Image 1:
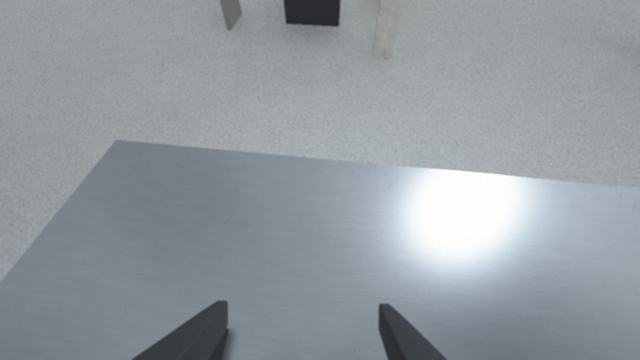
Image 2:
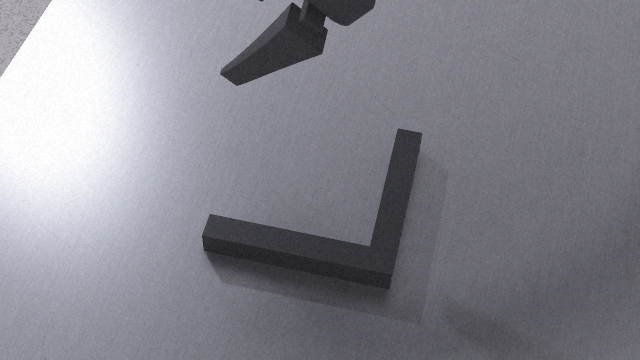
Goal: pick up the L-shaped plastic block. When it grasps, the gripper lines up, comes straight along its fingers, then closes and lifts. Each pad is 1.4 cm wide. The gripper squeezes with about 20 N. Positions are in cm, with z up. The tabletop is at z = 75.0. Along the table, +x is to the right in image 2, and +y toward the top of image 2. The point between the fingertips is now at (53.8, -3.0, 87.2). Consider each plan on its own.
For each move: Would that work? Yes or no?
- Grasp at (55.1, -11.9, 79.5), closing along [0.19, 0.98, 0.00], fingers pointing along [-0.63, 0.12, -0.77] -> No
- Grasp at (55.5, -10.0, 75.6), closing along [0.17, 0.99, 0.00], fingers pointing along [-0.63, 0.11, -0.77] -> Yes
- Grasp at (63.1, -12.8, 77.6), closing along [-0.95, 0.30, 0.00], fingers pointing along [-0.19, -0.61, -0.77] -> No
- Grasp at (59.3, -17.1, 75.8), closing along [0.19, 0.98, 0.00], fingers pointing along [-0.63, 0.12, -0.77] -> No
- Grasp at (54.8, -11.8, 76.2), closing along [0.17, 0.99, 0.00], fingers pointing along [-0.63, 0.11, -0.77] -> Yes
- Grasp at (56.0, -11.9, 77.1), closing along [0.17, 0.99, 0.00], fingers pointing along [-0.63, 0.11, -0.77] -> Yes
